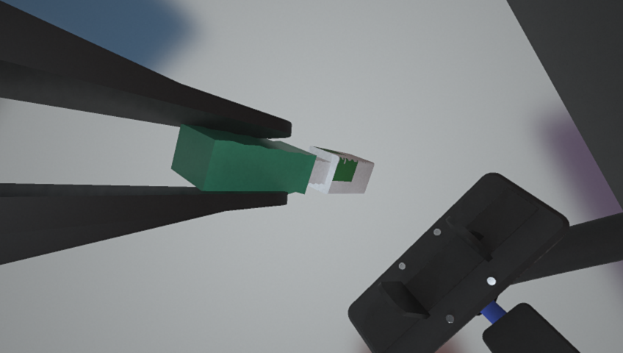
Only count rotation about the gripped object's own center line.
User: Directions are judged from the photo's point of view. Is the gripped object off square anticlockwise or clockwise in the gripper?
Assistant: Clockwise
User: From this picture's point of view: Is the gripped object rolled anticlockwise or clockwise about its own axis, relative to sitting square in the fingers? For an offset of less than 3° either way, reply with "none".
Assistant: Clockwise
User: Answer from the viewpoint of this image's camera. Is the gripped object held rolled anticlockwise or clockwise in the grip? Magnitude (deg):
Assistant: 17.4° clockwise
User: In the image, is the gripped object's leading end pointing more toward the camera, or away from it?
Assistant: Away
